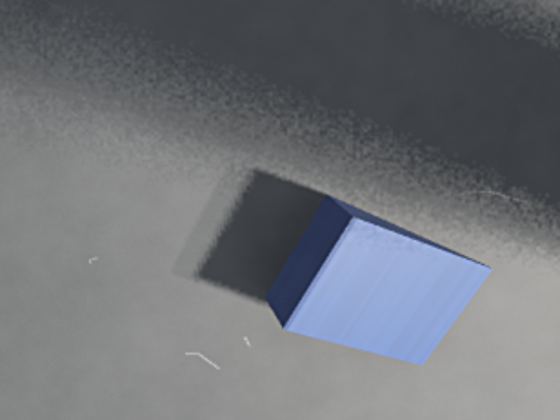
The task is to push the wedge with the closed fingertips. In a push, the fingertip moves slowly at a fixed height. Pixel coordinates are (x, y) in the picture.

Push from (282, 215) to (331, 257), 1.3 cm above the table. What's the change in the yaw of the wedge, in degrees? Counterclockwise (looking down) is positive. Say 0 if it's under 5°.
0
